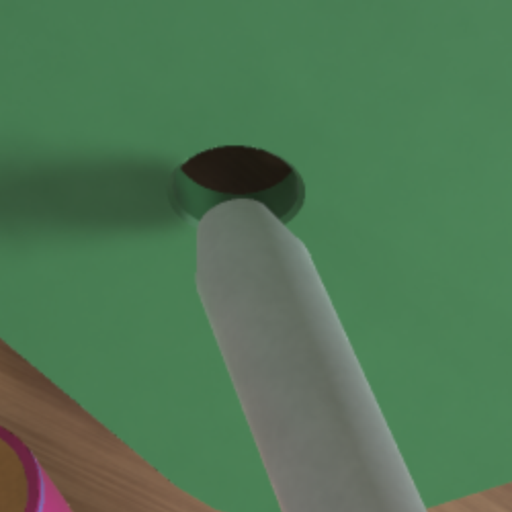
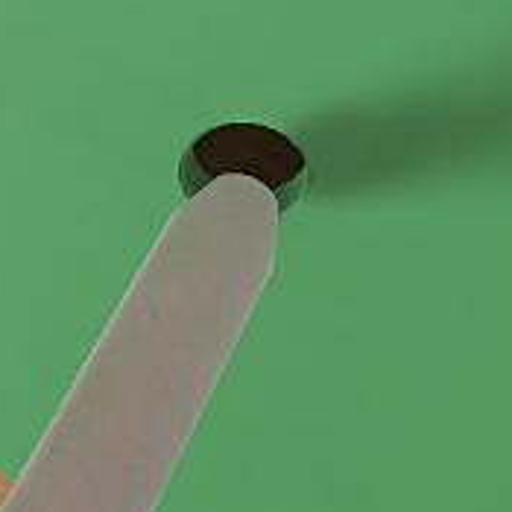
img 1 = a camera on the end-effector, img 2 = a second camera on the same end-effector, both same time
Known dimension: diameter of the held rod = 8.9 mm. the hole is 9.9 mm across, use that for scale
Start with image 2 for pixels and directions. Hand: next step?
Swing the held rod's rear end 13.4 degrees to the right and 8.2 degrees toward the viewer, pivoting on its tip. Then guide it straight in.
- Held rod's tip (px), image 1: (234, 225)
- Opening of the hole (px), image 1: (237, 193)
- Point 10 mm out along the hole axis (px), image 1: (238, 285)
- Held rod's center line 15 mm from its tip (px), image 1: (292, 363)
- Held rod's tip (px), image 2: (243, 202)
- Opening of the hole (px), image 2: (244, 176)
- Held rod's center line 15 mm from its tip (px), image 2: (172, 333)
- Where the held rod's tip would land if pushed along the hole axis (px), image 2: (247, 175)
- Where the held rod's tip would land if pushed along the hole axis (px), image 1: (233, 193)

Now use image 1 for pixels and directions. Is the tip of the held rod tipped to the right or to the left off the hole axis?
Left

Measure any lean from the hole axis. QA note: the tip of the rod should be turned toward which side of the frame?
Right
